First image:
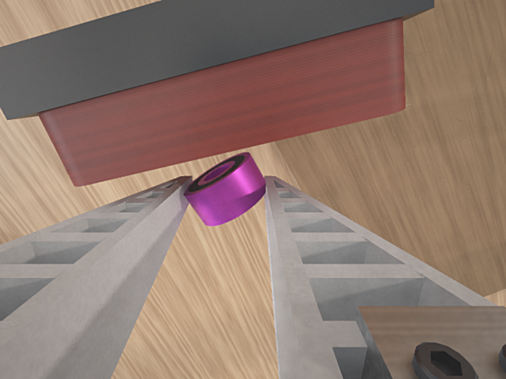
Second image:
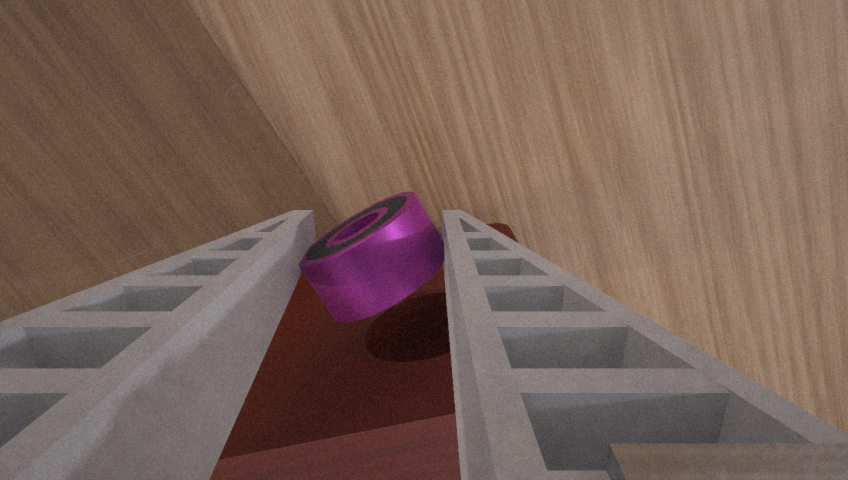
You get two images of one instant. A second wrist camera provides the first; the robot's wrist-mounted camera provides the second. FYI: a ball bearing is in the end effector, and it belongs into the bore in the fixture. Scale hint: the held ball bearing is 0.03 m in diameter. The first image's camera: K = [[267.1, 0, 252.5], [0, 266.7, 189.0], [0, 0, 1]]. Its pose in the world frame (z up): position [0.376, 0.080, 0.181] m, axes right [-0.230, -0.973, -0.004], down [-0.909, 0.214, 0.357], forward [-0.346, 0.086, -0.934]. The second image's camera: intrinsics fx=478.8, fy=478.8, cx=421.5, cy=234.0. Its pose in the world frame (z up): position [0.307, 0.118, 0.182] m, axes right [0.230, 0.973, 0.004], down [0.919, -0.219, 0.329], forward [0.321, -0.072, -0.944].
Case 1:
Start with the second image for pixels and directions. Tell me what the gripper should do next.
Tilt the ball bearing's back end 16° right and 3° toward the camera, pivoting on its leading end. Move the ball bearing 5.6 mm right and 0.8 mm away from the camera. Then guide it straight in.

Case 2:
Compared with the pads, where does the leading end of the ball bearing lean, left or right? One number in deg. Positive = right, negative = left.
29
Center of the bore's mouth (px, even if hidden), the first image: (193,142)
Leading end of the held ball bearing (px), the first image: (216,172)
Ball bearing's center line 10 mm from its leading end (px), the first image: (229,193)
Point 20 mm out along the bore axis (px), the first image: (208,190)
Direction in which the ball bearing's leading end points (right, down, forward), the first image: [-0.49, -0.81, -0.33]
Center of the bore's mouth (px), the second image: (425,320)
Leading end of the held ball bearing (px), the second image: (389,279)
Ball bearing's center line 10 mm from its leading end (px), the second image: (366,243)
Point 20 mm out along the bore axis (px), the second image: (405,244)
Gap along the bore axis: 13.1 mm
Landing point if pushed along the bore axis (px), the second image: (403,328)
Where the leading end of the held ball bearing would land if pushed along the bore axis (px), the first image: (206,139)

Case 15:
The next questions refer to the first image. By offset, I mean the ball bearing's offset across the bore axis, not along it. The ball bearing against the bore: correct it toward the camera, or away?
away
